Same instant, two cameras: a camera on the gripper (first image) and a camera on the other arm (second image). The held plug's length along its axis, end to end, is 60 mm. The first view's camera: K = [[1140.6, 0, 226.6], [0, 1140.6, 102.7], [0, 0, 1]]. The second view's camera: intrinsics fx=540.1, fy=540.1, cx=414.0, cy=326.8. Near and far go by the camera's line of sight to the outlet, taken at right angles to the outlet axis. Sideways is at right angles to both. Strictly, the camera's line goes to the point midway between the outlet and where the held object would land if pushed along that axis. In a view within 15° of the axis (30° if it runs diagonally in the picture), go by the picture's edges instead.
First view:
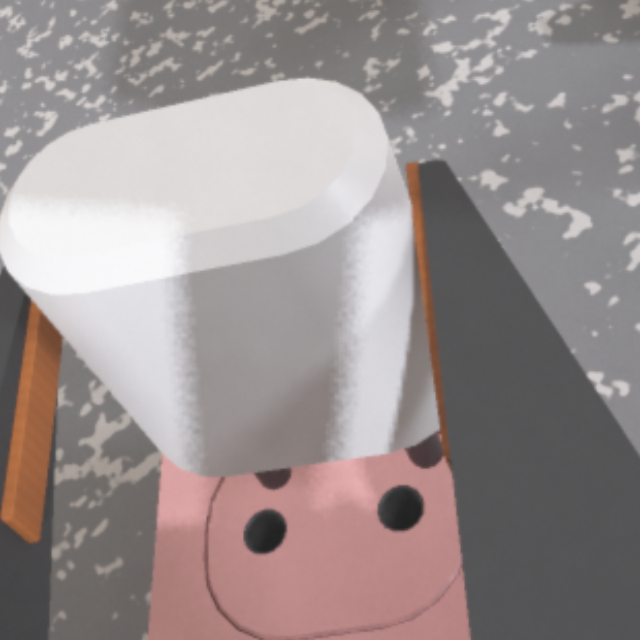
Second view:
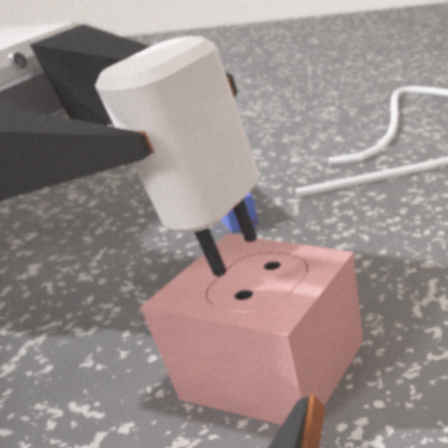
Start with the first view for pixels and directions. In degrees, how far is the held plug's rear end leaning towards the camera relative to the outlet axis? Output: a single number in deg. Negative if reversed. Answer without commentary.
5.9

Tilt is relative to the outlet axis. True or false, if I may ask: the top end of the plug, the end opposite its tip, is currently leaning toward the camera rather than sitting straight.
True
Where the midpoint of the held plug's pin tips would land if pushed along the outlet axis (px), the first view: [385, 514]

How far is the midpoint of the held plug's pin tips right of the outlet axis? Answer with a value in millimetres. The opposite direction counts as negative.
6

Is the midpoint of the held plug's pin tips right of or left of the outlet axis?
Right
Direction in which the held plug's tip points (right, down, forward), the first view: [0.32, 0.64, 0.69]
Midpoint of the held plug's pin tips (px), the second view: [236, 256]
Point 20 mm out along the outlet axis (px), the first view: [275, 446]
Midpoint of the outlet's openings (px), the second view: [258, 279]
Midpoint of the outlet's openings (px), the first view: [331, 520]

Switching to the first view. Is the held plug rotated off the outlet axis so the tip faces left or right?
Left

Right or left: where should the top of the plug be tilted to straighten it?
left
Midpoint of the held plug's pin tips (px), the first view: [350, 463]
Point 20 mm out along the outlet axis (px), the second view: [245, 228]
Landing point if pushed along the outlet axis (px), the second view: [246, 291]

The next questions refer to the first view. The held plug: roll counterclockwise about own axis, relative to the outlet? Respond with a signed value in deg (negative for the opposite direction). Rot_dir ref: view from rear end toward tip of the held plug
0.0
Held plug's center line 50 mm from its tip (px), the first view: [215, 234]

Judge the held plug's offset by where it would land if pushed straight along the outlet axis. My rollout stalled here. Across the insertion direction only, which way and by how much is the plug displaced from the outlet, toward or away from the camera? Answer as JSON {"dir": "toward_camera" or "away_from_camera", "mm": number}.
{"dir": "toward_camera", "mm": 4}

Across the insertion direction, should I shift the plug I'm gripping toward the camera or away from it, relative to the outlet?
I should shift it away from the camera.
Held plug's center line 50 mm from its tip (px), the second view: [172, 97]

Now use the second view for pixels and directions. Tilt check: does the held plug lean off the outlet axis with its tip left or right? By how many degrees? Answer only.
Right, 6.1°
